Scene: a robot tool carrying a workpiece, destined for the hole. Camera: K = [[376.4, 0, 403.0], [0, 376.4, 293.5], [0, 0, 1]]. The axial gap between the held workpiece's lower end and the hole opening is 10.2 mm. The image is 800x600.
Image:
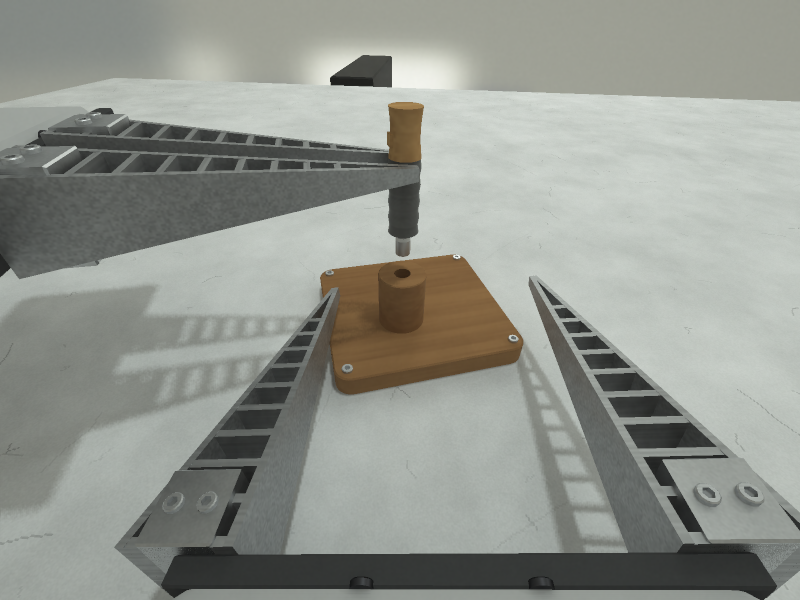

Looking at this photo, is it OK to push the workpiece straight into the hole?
Yes. It's lined up and straight, so push it straight in.
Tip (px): (402, 253)
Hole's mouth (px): (402, 273)
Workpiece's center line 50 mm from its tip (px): (405, 125)
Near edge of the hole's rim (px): (402, 277)
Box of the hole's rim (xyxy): [394, 268, 410, 277]
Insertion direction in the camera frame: [-0.02, 0.79, 0.61]
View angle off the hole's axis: 56°
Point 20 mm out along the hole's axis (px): (403, 232)
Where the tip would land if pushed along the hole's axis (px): (402, 273)
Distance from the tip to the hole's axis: 0.00 cm
